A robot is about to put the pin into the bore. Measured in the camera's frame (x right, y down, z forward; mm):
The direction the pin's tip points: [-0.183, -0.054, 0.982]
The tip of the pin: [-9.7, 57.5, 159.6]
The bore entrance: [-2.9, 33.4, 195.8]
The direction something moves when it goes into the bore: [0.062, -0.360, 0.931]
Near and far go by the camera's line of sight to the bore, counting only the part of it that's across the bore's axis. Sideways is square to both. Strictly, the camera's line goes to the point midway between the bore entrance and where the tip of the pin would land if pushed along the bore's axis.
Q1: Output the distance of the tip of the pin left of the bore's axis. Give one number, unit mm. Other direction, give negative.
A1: +2.7
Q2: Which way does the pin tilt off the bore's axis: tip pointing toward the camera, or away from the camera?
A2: away
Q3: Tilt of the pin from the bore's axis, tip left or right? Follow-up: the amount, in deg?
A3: 11° left
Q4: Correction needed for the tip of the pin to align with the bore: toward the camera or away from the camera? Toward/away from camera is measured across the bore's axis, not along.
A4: toward
